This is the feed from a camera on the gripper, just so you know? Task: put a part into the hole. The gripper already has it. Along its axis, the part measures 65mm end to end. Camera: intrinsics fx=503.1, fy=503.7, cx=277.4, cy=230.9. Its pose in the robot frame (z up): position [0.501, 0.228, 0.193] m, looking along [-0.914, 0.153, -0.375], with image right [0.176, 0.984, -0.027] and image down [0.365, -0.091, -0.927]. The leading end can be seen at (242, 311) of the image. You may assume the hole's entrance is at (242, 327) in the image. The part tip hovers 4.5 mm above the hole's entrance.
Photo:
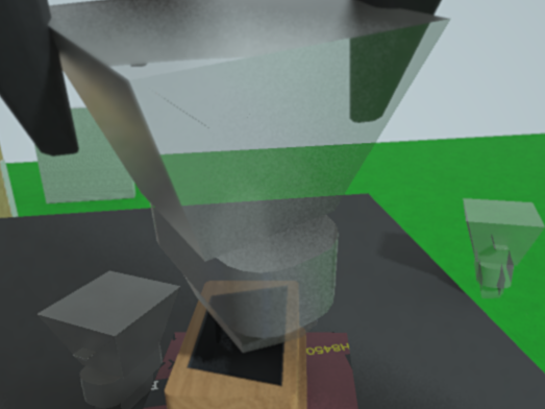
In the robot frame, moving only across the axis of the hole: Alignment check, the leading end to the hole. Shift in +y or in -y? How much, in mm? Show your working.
Move right ≈ -0.1 mm, along [0.08, 1.00, 0.00]
Move away from the camera ≈ 0.3 mm, along [-1.00, 0.08, 0.00]
y: -0.1 × 1.0 + 0.3 × 0.08 = -0.1 mm
Answer: -y, 0.1 mm
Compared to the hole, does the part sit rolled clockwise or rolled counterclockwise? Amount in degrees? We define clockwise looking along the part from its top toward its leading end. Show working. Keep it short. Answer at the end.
Across its leading end, its midline runs from (218, 322) to (265, 301)
Matched to the hole, that would run from (215, 311) to (269, 312)
So it's rolled about 37° counterclockwise
Answer: counterclockwise, 37°
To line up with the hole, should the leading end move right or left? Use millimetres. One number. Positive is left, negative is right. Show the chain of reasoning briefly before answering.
Leading end at (242, 311), hole at (242, 327)
Gap along the axis ≈ 4.5 mm
Pushed straight in, it lands at (243, 328)
Its miss has a component of 0.5 px right
Scale that way ≈ 4.25 px/mm
Offset = 0.5 / 4.25 = 0.1 mm
Answer: 0.1
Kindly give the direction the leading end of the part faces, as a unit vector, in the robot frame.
[-0.20, 0.02, -0.98]
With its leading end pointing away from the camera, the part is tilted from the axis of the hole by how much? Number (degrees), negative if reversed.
12
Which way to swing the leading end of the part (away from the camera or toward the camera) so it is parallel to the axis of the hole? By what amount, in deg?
toward, 12°
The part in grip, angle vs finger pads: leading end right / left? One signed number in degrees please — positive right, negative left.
1
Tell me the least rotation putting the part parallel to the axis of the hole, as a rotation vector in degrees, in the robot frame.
[-1, -12, 0]
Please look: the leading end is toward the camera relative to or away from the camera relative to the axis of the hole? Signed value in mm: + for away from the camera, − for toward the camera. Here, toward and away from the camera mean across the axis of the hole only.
-0.3
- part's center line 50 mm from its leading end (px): (226, 101)
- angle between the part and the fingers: 1°
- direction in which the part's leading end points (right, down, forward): [0.02, 0.83, 0.55]
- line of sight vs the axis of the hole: 57°
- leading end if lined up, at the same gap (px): (241, 311)
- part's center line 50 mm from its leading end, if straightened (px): (228, 89)
